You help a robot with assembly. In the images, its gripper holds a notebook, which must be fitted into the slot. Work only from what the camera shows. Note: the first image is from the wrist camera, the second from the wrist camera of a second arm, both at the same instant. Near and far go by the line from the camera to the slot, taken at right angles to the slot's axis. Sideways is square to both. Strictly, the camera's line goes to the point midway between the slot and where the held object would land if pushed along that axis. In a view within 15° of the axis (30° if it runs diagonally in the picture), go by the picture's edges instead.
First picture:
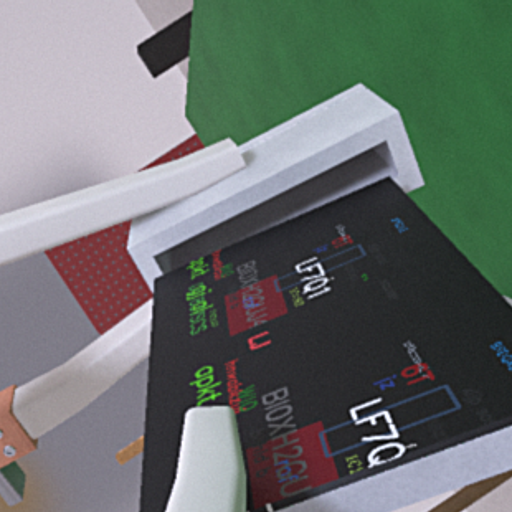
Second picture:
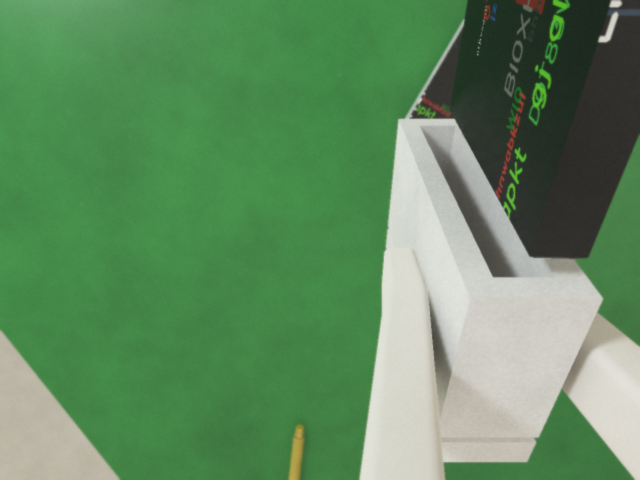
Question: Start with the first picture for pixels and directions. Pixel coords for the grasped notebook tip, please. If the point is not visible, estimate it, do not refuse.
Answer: [273, 242]
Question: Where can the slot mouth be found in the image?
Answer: [273, 217]
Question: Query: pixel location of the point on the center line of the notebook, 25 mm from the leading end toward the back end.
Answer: [284, 273]
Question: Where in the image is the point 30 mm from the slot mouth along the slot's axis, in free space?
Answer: [286, 252]
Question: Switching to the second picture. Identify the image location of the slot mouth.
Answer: [469, 181]
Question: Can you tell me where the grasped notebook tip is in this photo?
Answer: [498, 167]
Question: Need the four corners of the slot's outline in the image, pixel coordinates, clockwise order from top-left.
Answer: [419, 125], [455, 125], [555, 277], [492, 277]
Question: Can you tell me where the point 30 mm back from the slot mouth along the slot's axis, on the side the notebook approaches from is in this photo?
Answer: [495, 51]
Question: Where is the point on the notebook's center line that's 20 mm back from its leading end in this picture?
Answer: [519, 80]
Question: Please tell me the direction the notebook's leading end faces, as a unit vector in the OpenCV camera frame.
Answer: [0.00, 0.82, 0.57]
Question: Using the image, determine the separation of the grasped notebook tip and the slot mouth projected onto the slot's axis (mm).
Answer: 4.8
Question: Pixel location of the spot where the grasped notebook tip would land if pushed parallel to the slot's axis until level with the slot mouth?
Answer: [493, 186]
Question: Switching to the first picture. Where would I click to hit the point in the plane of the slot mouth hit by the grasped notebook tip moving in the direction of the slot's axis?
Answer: [272, 236]
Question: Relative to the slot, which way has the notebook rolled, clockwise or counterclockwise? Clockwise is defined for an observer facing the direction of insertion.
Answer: clockwise
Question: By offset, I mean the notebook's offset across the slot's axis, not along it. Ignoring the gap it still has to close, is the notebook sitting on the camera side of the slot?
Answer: No
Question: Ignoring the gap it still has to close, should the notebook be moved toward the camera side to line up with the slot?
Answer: Yes
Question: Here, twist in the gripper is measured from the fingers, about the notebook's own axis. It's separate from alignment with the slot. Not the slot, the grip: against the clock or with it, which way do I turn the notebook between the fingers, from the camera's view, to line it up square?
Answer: with
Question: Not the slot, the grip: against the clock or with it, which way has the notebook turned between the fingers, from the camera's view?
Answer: against
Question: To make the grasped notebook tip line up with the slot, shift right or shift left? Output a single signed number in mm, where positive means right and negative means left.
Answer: 2.2
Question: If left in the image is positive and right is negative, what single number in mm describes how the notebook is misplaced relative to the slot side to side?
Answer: +2.2 mm
